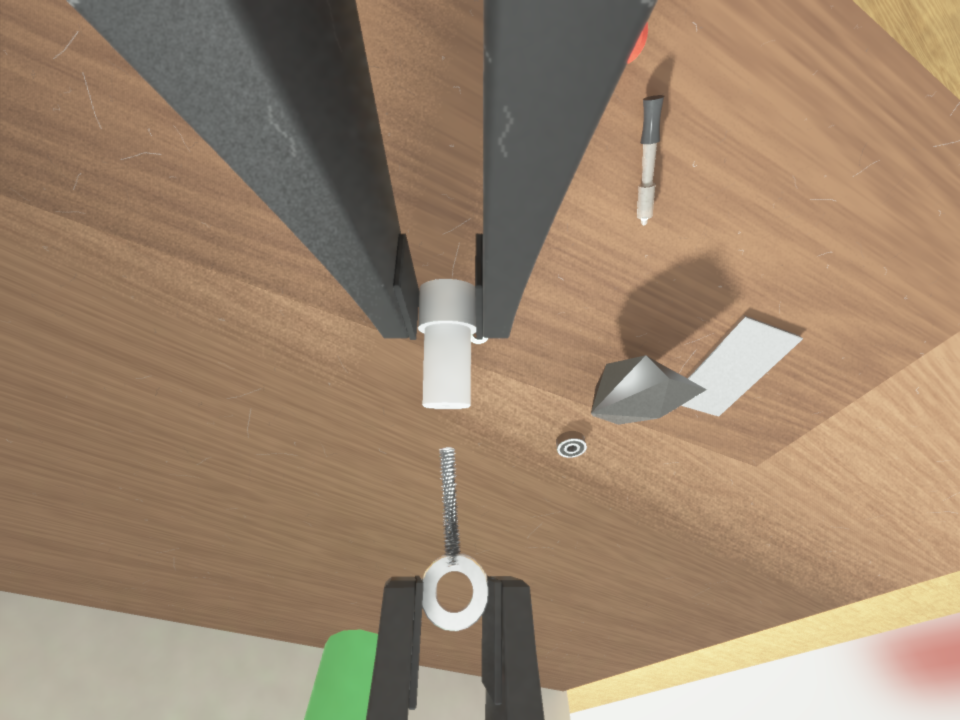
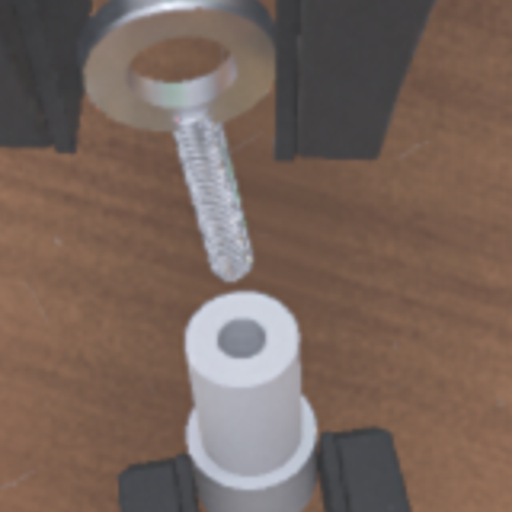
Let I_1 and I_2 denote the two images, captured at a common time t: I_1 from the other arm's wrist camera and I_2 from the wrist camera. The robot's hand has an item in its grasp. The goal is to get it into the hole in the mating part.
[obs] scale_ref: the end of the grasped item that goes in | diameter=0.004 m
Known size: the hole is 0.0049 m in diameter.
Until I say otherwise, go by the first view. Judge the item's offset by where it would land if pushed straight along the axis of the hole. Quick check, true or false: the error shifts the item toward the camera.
False
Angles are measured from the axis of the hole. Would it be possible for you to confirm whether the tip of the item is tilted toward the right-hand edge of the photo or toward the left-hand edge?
It is tilted toward the left-hand edge.
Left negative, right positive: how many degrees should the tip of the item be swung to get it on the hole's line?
4°
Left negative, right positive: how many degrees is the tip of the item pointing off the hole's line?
-4°
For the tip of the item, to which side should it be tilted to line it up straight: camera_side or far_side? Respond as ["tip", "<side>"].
["tip", "camera_side"]
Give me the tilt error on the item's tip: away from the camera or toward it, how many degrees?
Away from the camera, 7°
